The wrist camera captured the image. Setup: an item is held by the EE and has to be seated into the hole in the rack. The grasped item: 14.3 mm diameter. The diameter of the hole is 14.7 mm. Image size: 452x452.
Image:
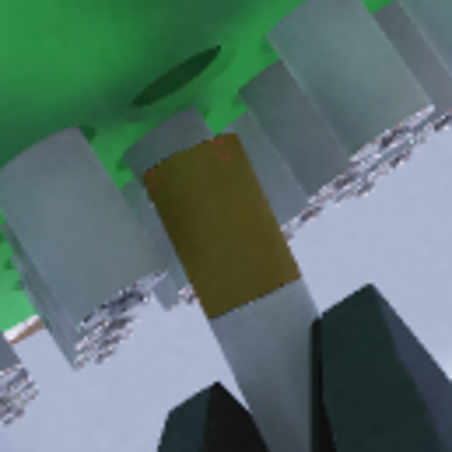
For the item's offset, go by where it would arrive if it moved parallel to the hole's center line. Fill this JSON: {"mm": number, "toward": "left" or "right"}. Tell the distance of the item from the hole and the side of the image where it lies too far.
{"mm": 4, "toward": "left"}
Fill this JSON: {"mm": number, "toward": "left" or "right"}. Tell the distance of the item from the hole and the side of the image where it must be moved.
{"mm": 4, "toward": "right"}
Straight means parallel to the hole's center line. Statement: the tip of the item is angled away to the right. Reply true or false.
true
